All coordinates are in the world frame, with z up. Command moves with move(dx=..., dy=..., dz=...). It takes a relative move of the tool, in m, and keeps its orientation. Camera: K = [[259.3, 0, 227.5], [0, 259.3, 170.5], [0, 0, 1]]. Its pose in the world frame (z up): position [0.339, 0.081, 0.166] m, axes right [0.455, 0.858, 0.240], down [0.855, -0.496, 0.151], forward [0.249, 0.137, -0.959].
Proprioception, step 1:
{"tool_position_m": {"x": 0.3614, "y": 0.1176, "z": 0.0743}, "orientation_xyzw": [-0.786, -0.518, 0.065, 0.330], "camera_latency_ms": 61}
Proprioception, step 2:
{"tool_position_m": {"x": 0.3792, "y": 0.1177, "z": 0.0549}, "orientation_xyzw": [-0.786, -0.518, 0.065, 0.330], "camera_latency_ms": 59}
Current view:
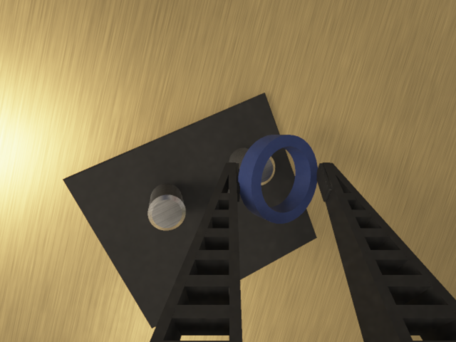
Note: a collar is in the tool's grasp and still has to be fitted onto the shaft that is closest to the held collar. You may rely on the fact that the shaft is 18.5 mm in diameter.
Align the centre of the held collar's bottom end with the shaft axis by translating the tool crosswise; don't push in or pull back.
move(dx=-0.0011, dy=0.0005, dz=0.0000)
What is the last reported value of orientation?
[-0.786, -0.518, 0.065, 0.330]
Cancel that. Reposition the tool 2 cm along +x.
move(dx=0.0200, dy=0.0000, dz=0.0000)
